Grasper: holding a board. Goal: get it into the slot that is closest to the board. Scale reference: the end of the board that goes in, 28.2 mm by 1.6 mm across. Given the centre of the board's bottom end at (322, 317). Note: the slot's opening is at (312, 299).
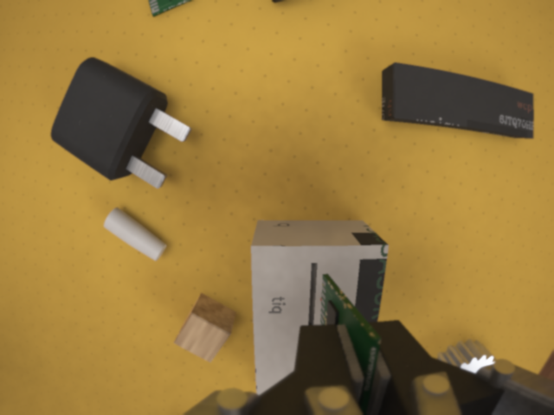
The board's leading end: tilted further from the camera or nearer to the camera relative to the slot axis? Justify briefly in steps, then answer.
If it were straight, the board would be seen about 34° from end-on
It's seen about 31° from end-on
Its back end leans 34 - 31 = 3° nearer to the camera, so its leading end points further from the camera
Answer: further
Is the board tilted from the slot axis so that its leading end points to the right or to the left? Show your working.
Leading end at (322, 317)
30 mm back along its center line: (356, 376)
If it were straight, that would be at (339, 387)
The difference has a component of 18.0 px to the right
At about 4.6 px/mm, that's 18.0 / 4.6 = 3.9 mm
Its back end leans asin(3.9 / 30) = 7° that way, so its leading end points to the left
Answer: left
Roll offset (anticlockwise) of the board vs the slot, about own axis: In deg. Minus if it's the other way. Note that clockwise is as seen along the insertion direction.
0
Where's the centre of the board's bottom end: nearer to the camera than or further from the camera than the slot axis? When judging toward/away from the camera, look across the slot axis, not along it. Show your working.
Leading end at (322, 317), slot at (312, 299)
Gap along the axis ≈ 18.4 mm
Pushed straight in, it lands at (316, 289)
Its miss has a component of 8.7 px nearer to the camera
Scale that way ≈ 2.4 px/mm
Offset = 8.7 / 2.4 = 3.6 mm
Answer: nearer
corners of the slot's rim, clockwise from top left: (311, 262), (317, 262), (313, 331), (307, 331)
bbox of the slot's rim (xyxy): [307, 262, 317, 331]
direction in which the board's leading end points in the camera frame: [-0.11, -0.12, 0.99]
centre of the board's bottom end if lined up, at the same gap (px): (318, 327)
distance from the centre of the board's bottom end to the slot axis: 4.1 mm
